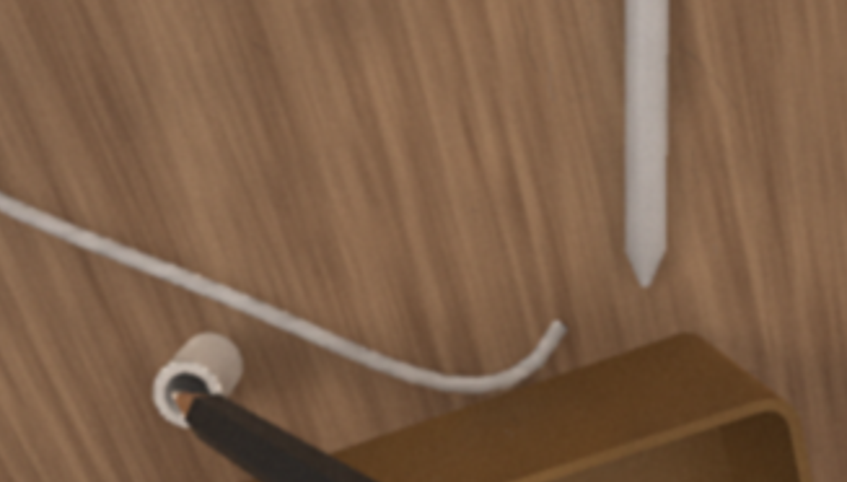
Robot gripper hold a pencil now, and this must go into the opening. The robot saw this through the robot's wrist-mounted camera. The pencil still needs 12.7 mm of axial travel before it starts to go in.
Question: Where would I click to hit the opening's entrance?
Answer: (187,395)
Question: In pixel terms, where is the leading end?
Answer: (174,394)
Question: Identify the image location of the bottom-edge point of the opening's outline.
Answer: (189,418)
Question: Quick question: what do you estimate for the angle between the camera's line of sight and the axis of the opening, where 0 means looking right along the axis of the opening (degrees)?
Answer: 20.6°
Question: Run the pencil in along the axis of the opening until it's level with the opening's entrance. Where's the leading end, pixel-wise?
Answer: (186,379)
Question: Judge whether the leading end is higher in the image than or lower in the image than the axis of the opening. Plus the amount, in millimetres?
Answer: higher, 4 mm
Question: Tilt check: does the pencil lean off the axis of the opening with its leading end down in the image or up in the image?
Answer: down
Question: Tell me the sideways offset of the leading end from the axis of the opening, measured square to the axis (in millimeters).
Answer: 4 mm
